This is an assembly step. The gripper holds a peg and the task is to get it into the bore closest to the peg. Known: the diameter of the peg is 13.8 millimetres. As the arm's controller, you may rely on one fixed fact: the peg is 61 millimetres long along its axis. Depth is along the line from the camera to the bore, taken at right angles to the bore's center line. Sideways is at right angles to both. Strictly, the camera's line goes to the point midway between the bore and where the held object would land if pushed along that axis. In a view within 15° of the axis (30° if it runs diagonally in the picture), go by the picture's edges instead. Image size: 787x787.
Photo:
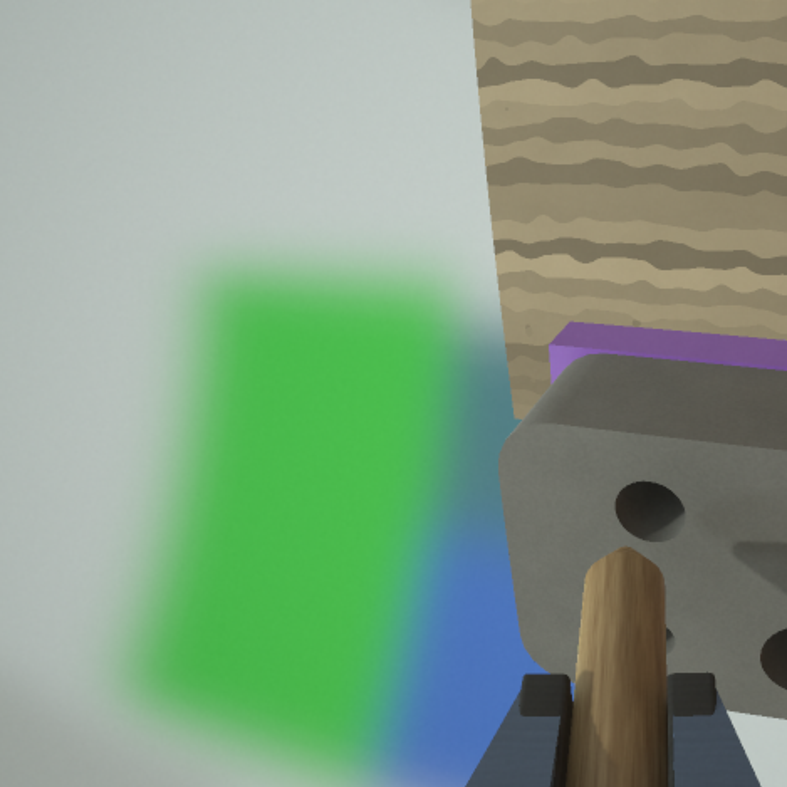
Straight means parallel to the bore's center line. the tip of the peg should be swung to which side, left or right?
right
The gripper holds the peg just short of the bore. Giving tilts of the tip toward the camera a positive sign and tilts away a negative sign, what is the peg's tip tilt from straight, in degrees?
-5.7°
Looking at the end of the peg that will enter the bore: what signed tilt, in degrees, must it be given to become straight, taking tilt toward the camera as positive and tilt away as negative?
5.7°
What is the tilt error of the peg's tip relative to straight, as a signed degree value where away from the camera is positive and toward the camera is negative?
+5.7°
